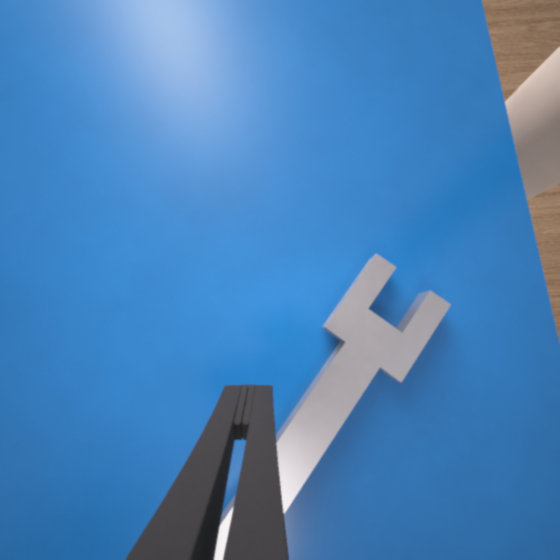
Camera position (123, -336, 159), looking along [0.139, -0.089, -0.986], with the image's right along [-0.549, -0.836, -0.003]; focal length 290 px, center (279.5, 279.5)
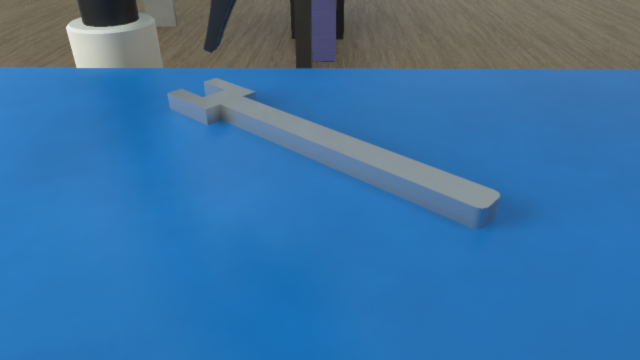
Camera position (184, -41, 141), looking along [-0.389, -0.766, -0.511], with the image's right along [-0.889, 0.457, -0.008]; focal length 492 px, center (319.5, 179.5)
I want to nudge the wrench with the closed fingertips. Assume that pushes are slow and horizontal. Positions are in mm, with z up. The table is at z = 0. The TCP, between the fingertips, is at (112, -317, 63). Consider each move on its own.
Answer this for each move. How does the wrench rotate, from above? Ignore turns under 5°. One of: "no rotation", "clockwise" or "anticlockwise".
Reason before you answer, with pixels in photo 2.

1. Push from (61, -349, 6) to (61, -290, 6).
Center of mass: (295, 133)
Path: (278, 107) to (314, 139)
Looking along the push, its line passes 7 mm left of the center of mass.
The fingertip meets that side 69° from head-on, so it slides along it, and the force ends up near the center of mass.
Answer: no rotation

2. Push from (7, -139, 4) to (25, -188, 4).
Center of mass: (295, 133)
Path: (580, 250) to (470, 206)
The line of the push goes through the center of mass.
That leaves almost no lever to turn it.
Answer: no rotation
